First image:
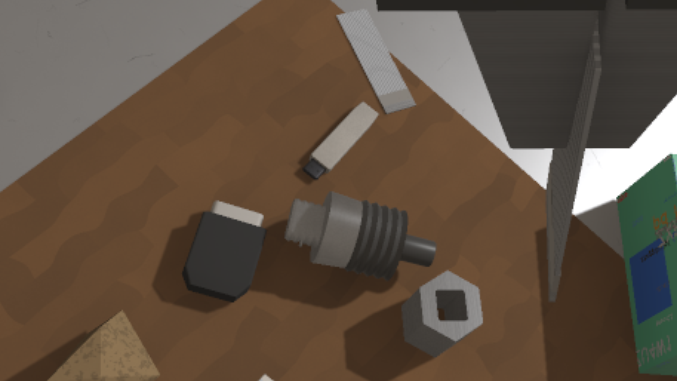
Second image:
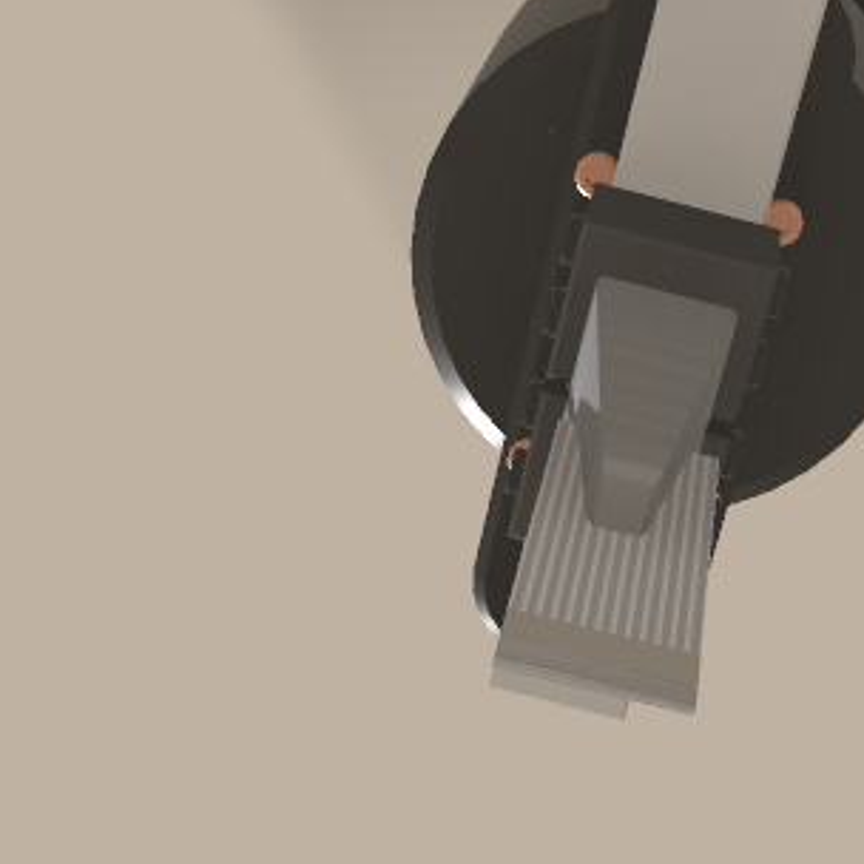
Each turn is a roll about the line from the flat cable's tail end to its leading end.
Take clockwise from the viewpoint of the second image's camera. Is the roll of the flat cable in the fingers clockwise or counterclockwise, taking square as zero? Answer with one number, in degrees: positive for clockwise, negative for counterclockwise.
-1
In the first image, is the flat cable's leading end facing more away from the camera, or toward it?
away
